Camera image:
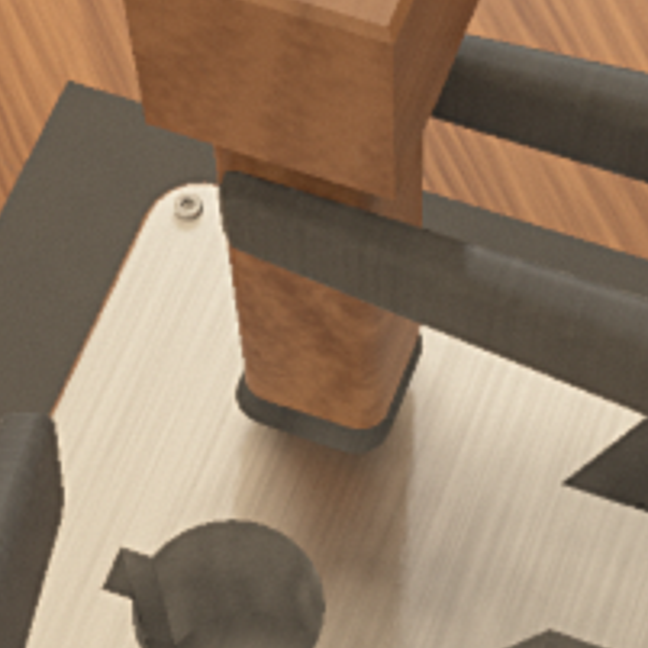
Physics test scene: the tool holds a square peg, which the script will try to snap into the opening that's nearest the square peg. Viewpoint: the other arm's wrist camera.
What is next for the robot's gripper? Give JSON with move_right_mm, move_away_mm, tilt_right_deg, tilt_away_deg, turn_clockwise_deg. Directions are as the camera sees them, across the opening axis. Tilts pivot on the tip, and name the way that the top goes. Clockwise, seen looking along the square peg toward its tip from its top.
{"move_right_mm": -0.6, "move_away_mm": 0.2, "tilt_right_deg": 0, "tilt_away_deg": 0, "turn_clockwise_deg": 0}

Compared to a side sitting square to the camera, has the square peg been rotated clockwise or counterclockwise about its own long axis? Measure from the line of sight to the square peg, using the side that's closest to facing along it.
clockwise
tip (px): x=333, y=350
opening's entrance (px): x=329, y=369
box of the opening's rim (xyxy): [224, 279, 432, 462]
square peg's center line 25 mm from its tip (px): x=327, y=253
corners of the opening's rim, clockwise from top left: x=283, y=279, x=432, y=326, x=377, y=462, x=224, y=412
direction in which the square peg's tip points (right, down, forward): [0.00, 0.42, 0.91]
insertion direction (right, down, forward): [0.00, 0.42, 0.91]
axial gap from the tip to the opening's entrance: 5.5 mm
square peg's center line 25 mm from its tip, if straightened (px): x=328, y=254
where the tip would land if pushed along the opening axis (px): x=334, y=370
